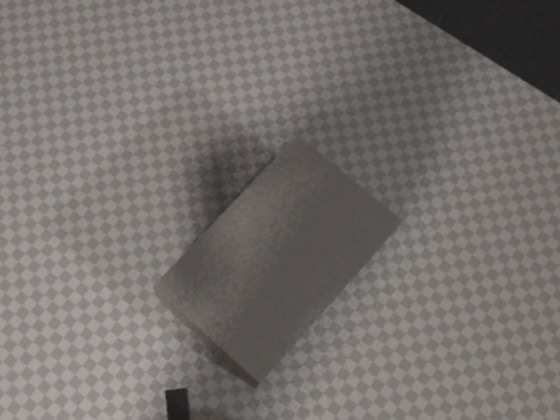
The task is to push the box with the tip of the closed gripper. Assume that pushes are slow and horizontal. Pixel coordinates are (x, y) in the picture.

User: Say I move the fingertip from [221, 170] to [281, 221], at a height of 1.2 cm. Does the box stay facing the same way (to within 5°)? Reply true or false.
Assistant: false
